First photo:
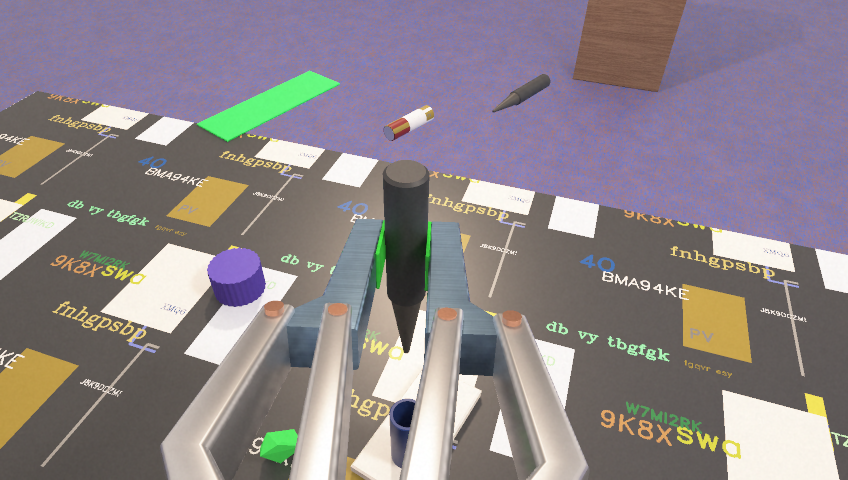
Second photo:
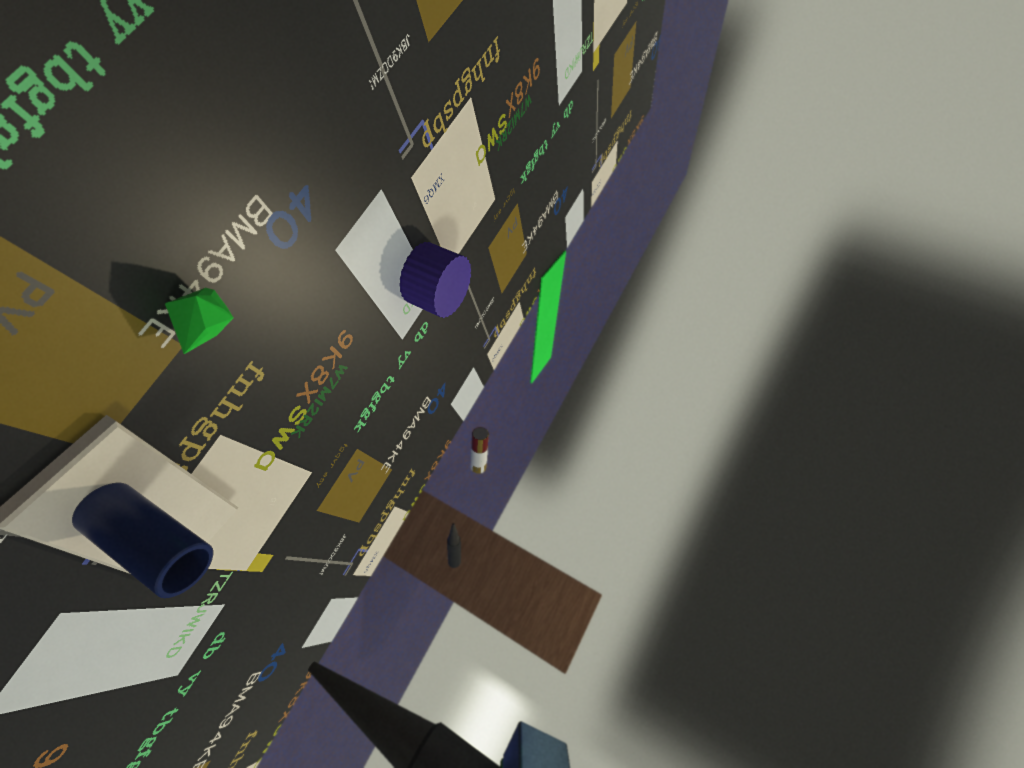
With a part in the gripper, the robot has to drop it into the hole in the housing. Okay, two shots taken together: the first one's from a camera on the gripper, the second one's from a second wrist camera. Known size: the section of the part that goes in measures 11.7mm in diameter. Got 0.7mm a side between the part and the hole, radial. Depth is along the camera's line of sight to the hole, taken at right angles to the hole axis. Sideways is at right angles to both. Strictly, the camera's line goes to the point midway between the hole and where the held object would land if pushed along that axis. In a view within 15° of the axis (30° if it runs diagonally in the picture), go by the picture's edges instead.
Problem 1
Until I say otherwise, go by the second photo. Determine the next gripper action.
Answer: It's lined up and straight, so slide it straight in.

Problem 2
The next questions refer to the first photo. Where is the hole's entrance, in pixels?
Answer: [407, 413]

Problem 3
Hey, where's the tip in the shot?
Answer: [406, 351]

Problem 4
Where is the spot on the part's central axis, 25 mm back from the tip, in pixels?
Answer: [406, 308]

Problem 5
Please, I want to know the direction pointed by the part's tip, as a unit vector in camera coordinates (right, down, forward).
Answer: [-0.01, 0.74, 0.67]

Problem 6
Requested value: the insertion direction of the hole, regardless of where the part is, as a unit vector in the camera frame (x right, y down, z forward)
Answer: [-0.01, 0.74, 0.67]

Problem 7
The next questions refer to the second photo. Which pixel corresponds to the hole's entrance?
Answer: [186, 570]

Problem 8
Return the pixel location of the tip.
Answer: [311, 666]

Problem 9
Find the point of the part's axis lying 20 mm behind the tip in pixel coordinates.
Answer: [375, 715]

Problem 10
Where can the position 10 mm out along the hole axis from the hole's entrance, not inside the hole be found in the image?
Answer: [211, 590]

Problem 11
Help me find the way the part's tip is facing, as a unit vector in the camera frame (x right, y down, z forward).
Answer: [-0.86, -0.41, 0.29]

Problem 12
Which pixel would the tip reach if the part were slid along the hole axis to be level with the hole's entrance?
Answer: [187, 570]

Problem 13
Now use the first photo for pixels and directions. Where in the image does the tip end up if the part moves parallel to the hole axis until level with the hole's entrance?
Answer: [407, 413]
